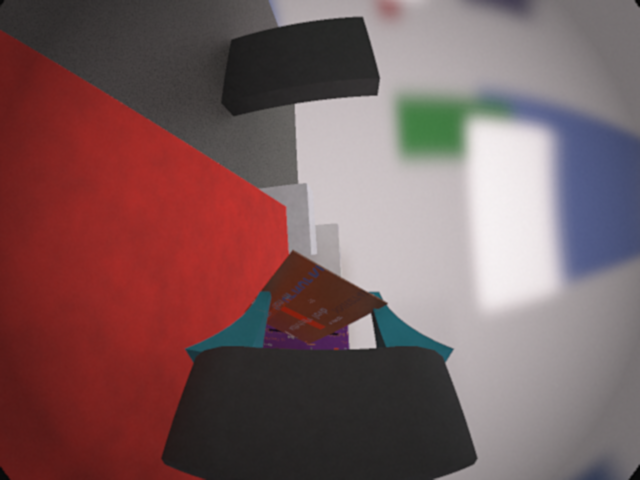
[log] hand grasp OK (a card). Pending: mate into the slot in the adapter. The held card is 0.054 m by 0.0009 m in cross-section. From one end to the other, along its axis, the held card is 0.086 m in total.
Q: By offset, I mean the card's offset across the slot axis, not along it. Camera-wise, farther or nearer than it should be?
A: Nearer
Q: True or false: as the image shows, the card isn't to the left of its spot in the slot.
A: False
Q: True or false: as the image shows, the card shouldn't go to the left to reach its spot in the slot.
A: True
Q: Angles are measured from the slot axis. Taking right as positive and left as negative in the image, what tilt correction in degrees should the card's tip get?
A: 19.0°
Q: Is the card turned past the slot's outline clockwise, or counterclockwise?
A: clockwise
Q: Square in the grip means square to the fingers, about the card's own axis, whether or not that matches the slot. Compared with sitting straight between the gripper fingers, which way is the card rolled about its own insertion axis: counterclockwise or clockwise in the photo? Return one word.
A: clockwise
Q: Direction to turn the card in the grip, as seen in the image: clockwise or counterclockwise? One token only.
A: counterclockwise
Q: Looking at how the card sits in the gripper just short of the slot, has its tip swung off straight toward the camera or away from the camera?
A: Its tip has swung 3.9° toward the camera.
